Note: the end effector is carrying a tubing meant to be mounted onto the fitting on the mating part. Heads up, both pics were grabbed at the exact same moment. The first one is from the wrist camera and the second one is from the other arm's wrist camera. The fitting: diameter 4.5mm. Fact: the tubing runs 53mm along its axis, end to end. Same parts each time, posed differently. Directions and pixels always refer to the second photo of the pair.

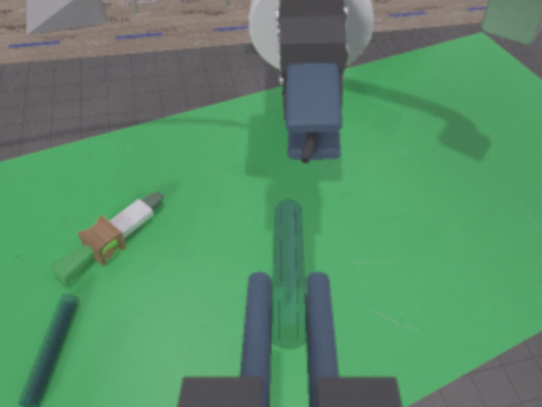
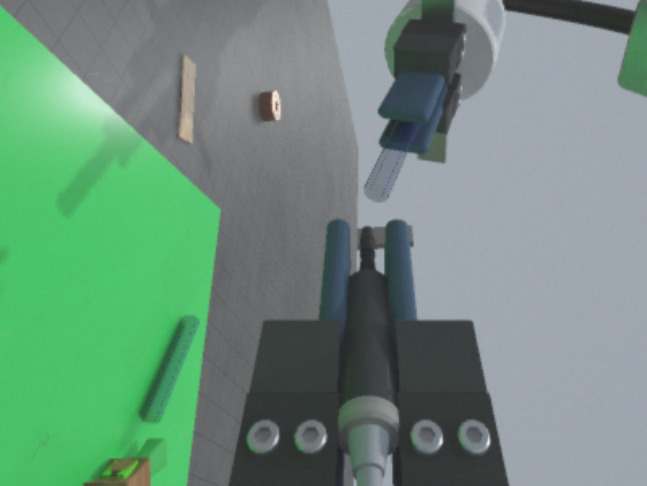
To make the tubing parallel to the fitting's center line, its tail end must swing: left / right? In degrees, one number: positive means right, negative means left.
-19

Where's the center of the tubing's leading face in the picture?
(375, 192)

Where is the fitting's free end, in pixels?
(367, 230)

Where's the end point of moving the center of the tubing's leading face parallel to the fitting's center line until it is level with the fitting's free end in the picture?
(377, 231)

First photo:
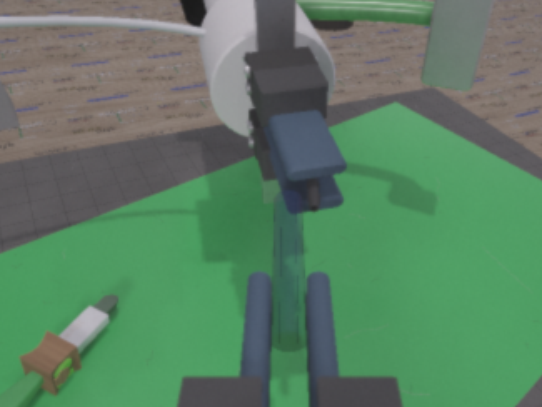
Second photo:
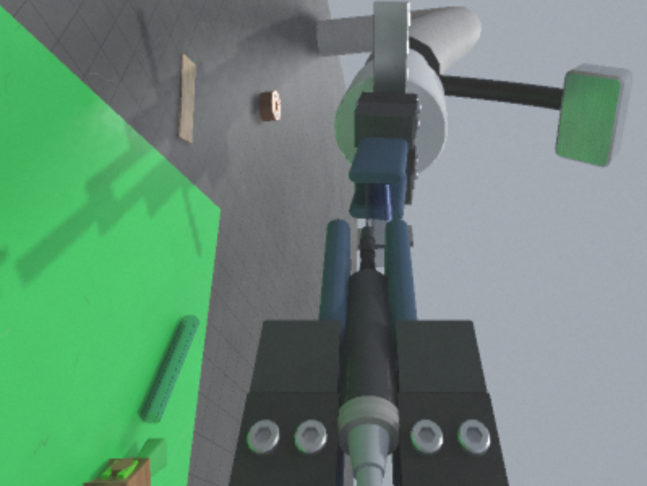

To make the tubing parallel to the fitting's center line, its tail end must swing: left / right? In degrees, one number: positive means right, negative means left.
0

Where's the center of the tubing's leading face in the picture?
(380, 255)

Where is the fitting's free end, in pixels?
(367, 230)

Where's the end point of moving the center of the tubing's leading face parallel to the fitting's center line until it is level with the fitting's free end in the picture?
(380, 255)

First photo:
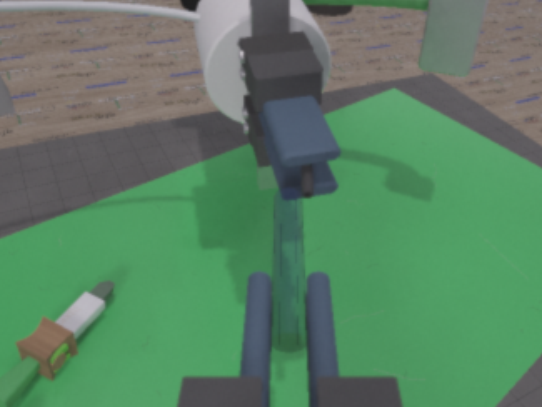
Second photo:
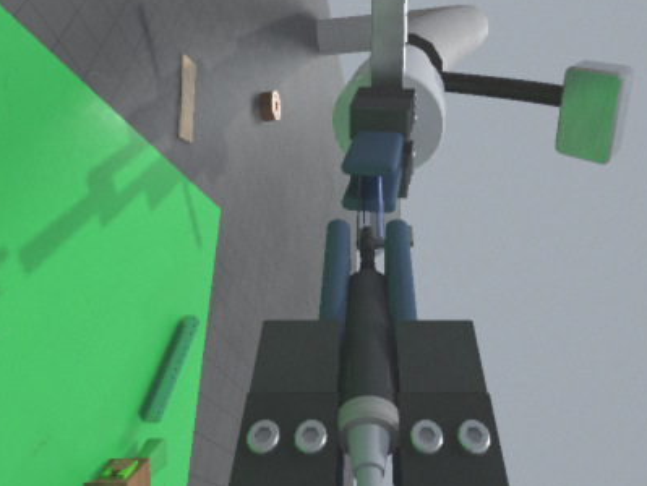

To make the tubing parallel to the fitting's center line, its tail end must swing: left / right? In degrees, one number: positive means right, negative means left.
0

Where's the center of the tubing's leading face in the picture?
(371, 245)

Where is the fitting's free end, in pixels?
(367, 230)

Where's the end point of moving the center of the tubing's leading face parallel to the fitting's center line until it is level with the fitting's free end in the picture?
(371, 249)
